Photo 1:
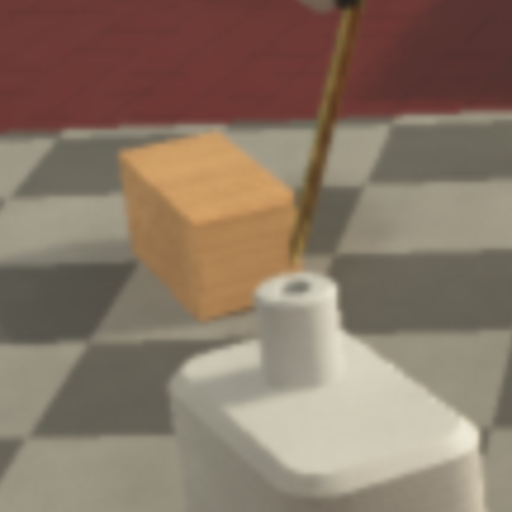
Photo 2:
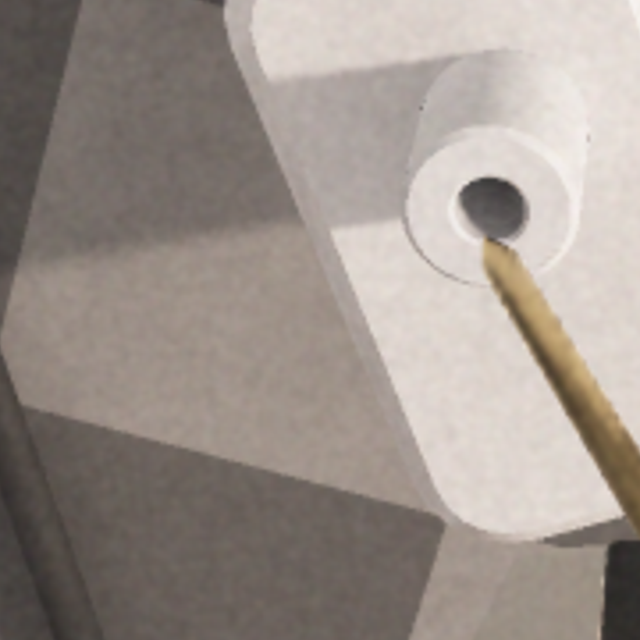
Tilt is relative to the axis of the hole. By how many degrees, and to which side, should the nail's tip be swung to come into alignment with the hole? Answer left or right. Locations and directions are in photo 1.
19 degrees, right
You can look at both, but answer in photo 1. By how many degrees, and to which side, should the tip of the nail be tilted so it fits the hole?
19° to the right
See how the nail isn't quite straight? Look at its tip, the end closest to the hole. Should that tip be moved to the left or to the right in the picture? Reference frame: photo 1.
Right
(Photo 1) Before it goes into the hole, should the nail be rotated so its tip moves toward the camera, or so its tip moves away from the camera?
It should be rotated so its tip moves away from the camera.
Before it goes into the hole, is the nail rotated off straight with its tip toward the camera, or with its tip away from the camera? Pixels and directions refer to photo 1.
It's rotated with its tip toward the camera.
